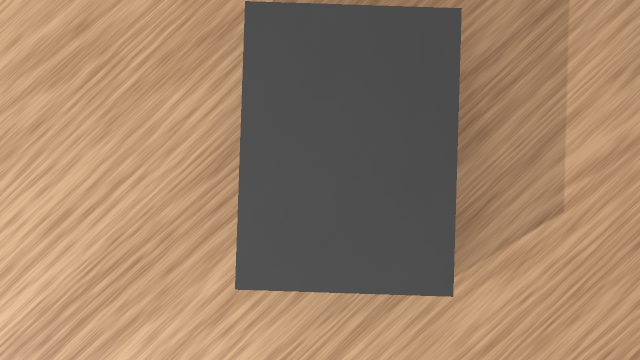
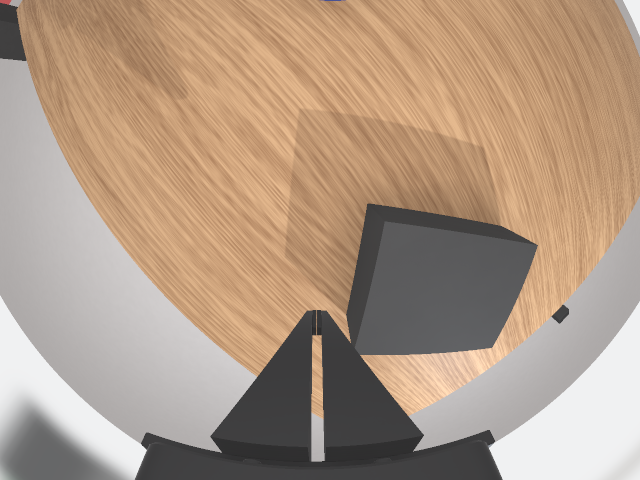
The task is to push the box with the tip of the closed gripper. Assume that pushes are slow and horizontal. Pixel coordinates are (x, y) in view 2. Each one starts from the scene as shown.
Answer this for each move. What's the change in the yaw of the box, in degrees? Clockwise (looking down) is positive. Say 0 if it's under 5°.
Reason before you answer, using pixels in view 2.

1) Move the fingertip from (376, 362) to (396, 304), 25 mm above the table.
Center of mass: (441, 284)
Looking along the push, its line passes 39 mm left of the center of mass.
Pushing on the left turns it clockwise.
Answer: 14

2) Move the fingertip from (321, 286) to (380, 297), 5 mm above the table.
Center of mass: (441, 284)
Looking along the push, its line passes 38 mm right of the center of mass.
Pushing on the right turns it counterclockwise.
Answer: -14

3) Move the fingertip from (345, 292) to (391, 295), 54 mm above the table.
Center of mass: (441, 284)
The line of the push goes through the center of mass.
That leaves almost no lever to turn it.
Answer: 0
